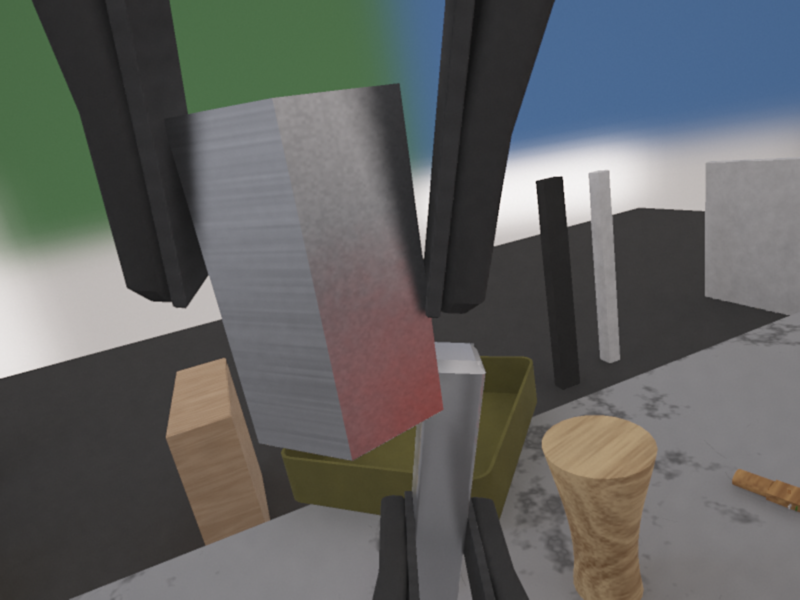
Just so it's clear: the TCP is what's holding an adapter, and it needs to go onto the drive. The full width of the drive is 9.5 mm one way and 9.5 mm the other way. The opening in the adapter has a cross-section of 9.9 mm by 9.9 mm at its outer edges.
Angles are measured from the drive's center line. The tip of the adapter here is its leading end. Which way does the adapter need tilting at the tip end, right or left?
Left
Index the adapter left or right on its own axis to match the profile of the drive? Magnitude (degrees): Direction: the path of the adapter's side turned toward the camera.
Right, 26 degrees
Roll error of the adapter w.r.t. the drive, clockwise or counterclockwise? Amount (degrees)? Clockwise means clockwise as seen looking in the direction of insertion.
Clockwise, 26 degrees
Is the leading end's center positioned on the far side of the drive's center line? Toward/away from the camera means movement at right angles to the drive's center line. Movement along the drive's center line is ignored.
No
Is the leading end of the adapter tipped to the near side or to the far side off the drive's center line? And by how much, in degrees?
Far side, 1 degree
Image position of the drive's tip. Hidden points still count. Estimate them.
(453,351)
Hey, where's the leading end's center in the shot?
(352,400)
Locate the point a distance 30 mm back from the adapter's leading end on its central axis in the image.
(298,141)
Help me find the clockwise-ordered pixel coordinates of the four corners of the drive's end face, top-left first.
(427,340), (473,341), (480,363), (430,361)
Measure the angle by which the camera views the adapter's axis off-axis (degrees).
60 degrees
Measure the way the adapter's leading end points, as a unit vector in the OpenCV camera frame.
[0.14, 0.92, 0.36]
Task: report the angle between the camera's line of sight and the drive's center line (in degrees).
65 degrees
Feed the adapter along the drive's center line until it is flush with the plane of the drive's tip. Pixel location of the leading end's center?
(351,421)
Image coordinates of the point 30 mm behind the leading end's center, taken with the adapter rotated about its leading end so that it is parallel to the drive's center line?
(356,138)
